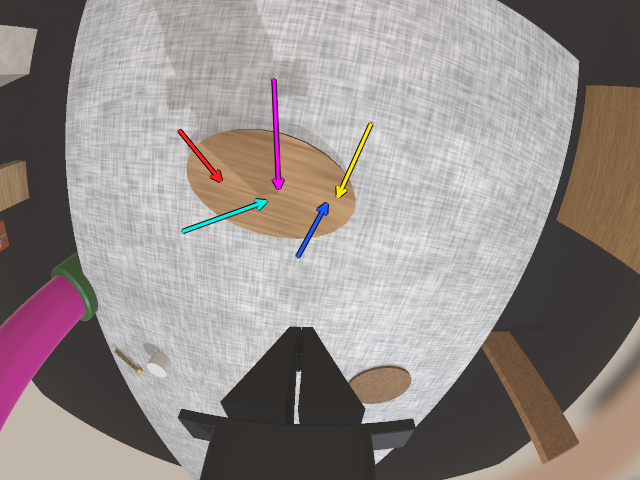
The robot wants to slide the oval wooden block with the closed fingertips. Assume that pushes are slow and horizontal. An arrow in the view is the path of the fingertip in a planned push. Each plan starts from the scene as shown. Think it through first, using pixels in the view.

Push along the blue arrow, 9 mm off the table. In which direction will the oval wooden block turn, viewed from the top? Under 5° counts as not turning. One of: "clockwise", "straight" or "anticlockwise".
Center of mass: (269, 183)
Path: (298, 256) to (326, 204)
Looking along the push, its line passes 48 mm right of the center of mass.
Pushing on the right turns it counterclockwise.
Answer: anticlockwise

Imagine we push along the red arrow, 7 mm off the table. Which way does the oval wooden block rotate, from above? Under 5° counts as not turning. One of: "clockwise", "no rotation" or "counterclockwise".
Center of mass: (269, 183)
Path: (179, 131) to (220, 180)
Looking along the push, its line passes 30 mm right of the center of mass.
Pushing on the right turns it counterclockwise.
Answer: counterclockwise
